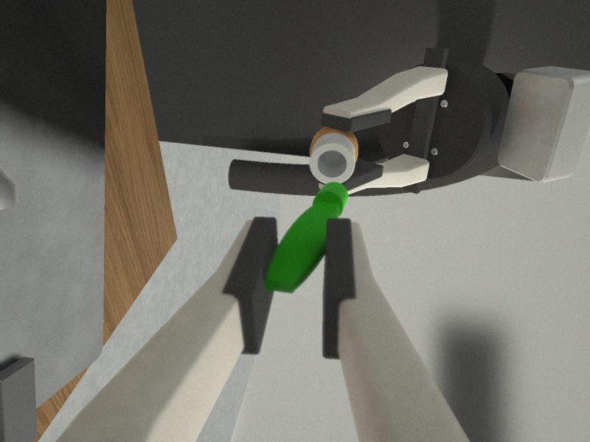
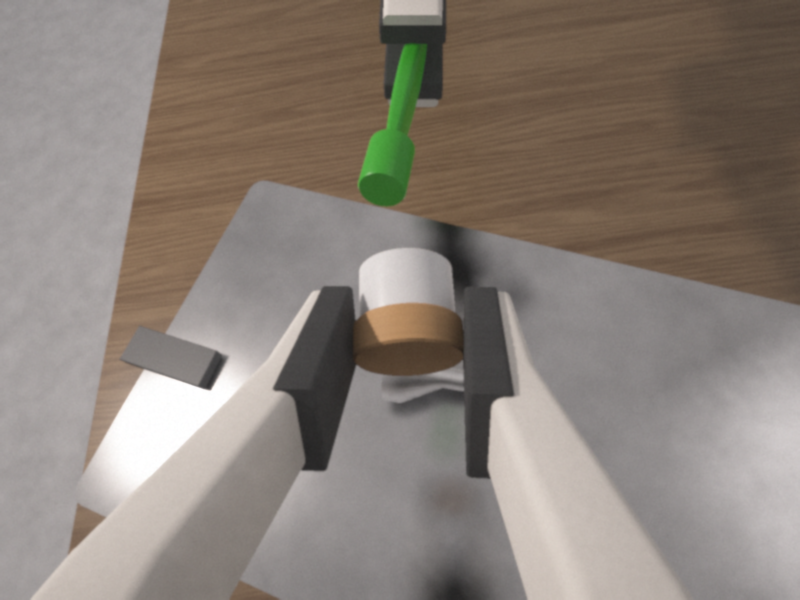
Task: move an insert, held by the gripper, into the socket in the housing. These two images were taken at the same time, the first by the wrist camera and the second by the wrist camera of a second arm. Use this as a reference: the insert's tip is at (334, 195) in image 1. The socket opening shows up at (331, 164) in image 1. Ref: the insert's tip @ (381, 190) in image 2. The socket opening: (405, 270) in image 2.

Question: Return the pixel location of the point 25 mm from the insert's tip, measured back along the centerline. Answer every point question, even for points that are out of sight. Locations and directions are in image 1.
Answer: (323, 212)
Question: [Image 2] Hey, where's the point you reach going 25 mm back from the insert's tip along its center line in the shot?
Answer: (396, 129)
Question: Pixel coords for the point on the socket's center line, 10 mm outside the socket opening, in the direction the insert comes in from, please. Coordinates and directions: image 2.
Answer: (403, 237)
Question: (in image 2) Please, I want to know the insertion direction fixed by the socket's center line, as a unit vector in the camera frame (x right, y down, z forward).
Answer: [0.04, 0.90, -0.43]
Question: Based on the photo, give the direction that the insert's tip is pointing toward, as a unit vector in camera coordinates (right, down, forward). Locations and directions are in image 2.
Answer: [-0.16, 0.84, -0.52]
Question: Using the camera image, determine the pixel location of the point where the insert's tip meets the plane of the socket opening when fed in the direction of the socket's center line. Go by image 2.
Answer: (383, 266)
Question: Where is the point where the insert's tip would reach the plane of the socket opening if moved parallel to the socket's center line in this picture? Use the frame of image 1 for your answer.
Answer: (336, 174)
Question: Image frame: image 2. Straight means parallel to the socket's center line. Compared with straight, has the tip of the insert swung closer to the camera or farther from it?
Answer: closer
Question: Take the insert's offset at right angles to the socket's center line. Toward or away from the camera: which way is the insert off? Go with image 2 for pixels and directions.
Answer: Toward the camera
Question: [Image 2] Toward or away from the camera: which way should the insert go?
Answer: Away from the camera
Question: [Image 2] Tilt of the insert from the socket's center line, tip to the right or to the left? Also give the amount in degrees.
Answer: 11 degrees left
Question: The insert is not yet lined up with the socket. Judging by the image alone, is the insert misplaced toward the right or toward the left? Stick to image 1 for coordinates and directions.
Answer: Toward the right
